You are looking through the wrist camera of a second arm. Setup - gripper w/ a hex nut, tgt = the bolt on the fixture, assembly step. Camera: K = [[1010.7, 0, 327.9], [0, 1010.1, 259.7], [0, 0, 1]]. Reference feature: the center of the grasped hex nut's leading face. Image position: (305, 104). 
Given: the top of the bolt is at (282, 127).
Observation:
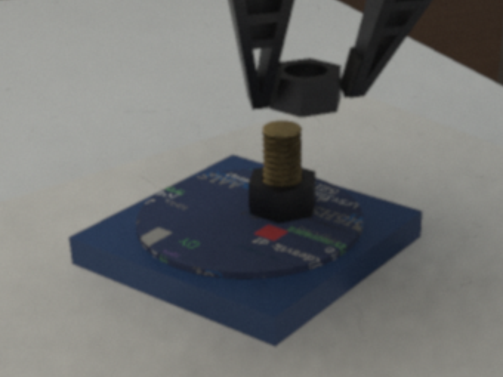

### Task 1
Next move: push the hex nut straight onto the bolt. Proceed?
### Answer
Not yet. Shift the hex nut 0.69 cm left and 0.32 cm away from the camera. Then slide it straight on.
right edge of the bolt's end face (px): (301, 127)
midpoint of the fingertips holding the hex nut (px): (306, 96)
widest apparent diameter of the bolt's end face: 39 px
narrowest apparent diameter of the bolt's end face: 15 px
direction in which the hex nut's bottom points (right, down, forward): [-0.01, 0.87, 0.49]
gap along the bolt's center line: 0.82 cm
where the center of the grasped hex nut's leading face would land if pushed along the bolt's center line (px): (305, 131)
